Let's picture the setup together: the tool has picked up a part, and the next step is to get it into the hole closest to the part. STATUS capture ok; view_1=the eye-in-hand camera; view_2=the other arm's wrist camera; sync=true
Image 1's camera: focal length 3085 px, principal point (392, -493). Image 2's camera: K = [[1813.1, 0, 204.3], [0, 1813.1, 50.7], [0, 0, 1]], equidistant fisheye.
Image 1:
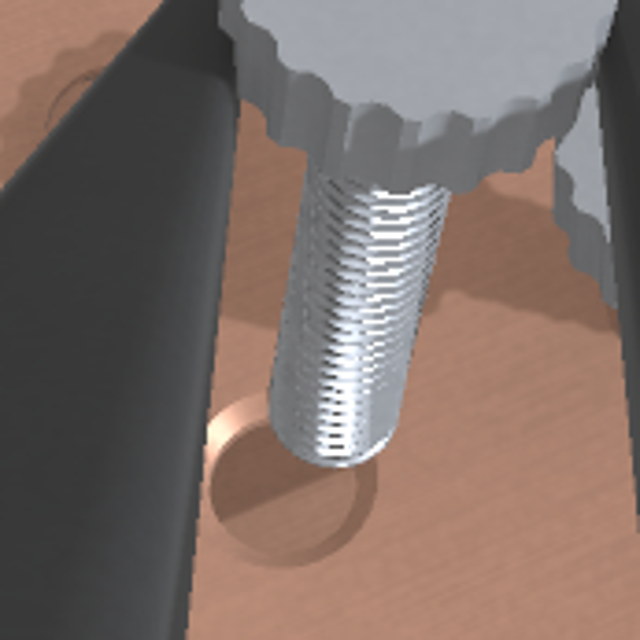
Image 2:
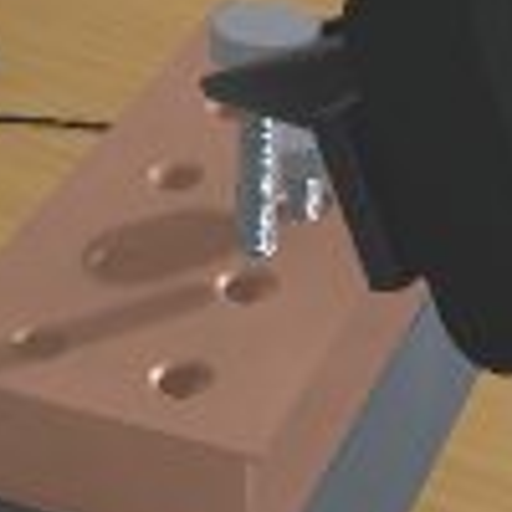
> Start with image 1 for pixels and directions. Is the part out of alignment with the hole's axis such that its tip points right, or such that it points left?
Left
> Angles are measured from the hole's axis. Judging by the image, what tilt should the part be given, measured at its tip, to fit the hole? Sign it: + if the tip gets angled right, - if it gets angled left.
7°
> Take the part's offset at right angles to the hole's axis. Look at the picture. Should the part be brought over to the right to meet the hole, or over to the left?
left
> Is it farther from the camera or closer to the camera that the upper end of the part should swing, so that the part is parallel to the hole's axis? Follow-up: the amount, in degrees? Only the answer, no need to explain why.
1° farther
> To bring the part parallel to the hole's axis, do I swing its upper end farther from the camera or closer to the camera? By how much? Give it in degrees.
1° farther
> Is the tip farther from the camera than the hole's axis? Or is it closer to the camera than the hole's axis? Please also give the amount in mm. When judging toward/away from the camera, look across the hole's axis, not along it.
1 mm farther
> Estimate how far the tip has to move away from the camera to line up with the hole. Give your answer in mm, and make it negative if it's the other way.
-1
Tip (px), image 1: (331, 409)
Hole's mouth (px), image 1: (282, 477)
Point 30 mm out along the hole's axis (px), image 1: (264, 216)
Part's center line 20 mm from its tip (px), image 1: (367, 235)
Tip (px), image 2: (254, 247)
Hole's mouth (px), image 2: (246, 285)
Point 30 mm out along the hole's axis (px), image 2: (238, 153)
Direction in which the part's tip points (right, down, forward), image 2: [-0.03, 0.90, 0.44]
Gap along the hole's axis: 7 mm
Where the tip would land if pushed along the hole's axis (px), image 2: (256, 276)
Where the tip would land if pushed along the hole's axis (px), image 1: (334, 463)
